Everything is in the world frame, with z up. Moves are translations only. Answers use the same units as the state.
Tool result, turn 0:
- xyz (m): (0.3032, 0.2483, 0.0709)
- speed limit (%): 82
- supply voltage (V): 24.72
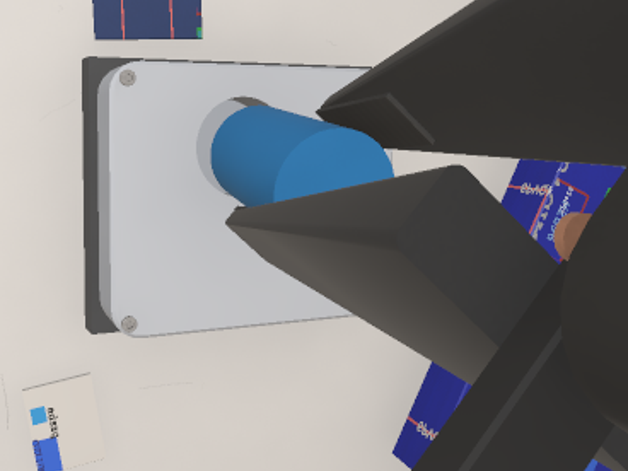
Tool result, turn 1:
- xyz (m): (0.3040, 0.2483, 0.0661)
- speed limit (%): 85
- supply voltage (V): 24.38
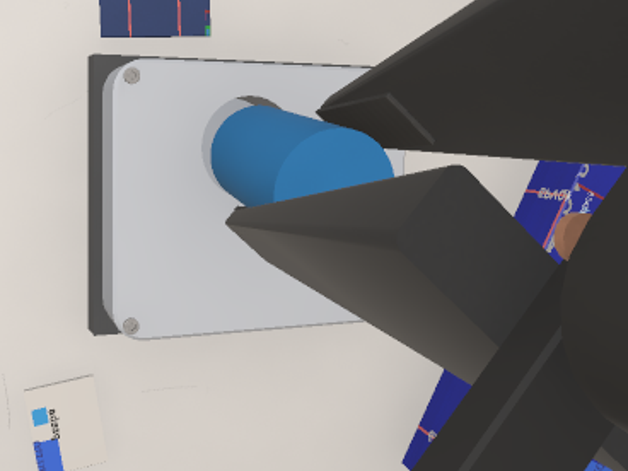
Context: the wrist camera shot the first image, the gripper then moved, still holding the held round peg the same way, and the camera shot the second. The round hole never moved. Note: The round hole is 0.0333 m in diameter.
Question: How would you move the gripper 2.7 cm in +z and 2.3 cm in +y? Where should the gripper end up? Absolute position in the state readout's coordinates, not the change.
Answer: (0.3040, 0.2713, 0.0931)

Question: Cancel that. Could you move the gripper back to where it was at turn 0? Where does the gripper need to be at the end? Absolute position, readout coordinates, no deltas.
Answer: (0.3032, 0.2483, 0.0709)
